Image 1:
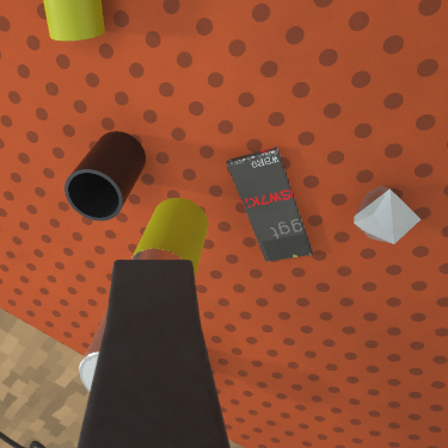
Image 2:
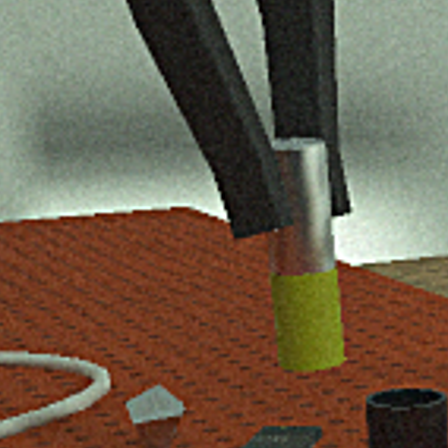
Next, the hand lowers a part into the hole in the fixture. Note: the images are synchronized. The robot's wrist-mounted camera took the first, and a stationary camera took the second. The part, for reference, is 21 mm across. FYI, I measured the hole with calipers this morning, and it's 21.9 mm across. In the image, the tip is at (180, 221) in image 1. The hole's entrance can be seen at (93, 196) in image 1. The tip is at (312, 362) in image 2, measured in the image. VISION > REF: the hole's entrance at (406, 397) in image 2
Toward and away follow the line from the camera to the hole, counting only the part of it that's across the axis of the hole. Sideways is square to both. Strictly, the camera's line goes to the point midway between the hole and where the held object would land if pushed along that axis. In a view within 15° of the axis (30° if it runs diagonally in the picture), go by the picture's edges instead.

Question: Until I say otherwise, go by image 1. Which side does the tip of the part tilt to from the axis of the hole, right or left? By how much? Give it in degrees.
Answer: Right, 2°
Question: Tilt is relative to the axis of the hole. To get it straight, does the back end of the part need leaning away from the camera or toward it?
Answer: Away from the camera
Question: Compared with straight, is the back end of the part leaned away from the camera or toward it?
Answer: Toward the camera
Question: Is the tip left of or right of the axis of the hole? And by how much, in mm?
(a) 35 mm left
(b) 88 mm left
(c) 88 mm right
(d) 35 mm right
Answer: d
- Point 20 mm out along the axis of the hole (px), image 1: (73, 225)
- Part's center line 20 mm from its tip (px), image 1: (168, 254)
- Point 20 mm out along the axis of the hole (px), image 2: (403, 334)
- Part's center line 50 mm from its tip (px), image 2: (296, 208)
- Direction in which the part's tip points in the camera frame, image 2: [0.05, 0.94, 0.35]
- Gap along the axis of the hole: 7 mm
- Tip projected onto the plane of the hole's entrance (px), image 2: (313, 383)
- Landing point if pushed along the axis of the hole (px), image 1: (183, 210)
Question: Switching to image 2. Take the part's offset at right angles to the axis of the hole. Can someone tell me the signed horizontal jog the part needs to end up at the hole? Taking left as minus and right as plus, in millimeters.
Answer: +29 mm
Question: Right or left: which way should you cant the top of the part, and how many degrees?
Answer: Right, 2 degrees
